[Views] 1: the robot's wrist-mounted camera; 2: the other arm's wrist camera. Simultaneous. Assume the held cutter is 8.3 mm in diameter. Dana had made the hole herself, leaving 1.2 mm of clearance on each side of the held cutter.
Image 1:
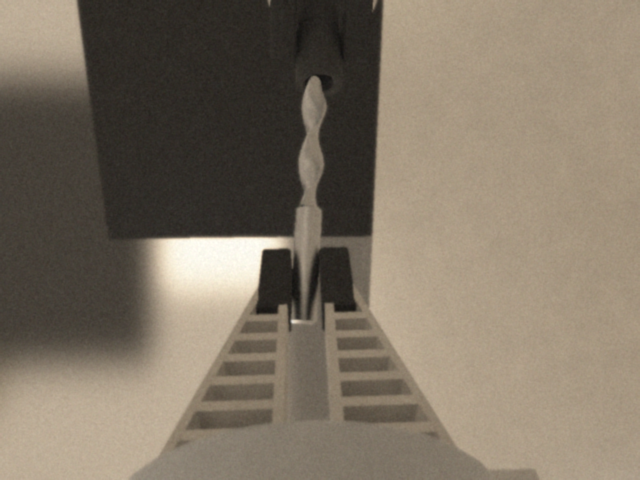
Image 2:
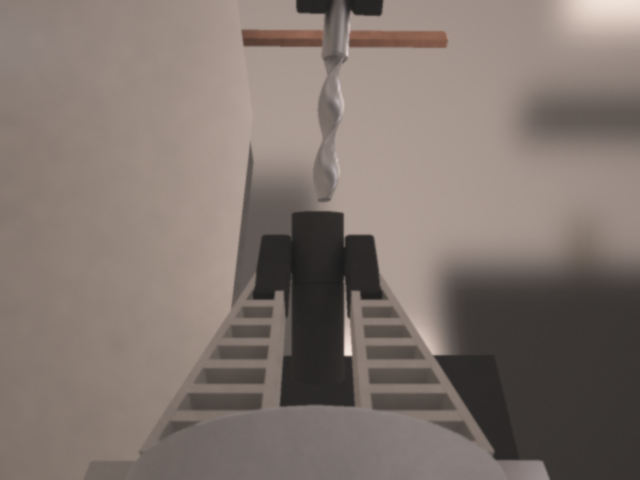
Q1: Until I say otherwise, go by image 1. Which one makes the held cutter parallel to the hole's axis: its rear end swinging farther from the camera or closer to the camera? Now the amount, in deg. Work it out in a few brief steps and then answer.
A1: Leading end at (315,82)
50 mm back along its center line: (308,222)
If it were straight, that would be at (319,220)
The difference has a component of 2.0 px farther from the camera
At about 0.95 px/mm, that's 2.0 / 0.95 = 2.1 mm
Its rear end leans asin(2.1 / 50) = 2° that way, so its leading end points closer to the camera
=> 2 deg closer
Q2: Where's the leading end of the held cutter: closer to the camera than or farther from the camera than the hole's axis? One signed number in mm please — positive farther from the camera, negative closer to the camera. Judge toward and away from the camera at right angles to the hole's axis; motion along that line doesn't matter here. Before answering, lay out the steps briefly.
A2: Image 1: leading end at (315,82), hole at (319,84)
Image 2: leading end at (324,200), hole at (317,213)
Let g be the gap along the axis, d the offset away from image 1's camera, and s the offset to the right in image 1
s ≈ -1.3 mm
In image 1 it looks -0.7 mm out along the axis: 0.83 g + 0.56 d = -0.7
In image 2 it looks 4.2 mm out along the axis: 0.99 g - 0.11 d + 0.01 s = 4.2
Solving: g = 3.5 mm, d = -6.5 mm
=> -6.5
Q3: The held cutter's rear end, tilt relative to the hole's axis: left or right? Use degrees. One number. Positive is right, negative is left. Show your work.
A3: Leading end at (315,82)
50 mm back along its center line: (308,222)
If it were straight, that would be at (319,220)
The difference has a component of 11.9 px left
At about 3.13 px/mm, that's 11.9 / 3.13 = 3.8 mm
Its rear end leans asin(3.8 / 50) = 4° that way, so its leading end points right
=> -4
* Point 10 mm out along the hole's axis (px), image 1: (320,109)
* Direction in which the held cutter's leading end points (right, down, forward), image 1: [0.04, -0.97, 0.22]
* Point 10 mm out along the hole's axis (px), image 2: (317,182)
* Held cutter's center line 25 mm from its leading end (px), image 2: (329,121)
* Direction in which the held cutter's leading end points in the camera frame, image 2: [-0.07, 0.99, -0.10]
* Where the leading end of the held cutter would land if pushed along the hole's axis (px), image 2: (324,211)
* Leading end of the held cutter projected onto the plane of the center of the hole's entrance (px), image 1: (315,73)
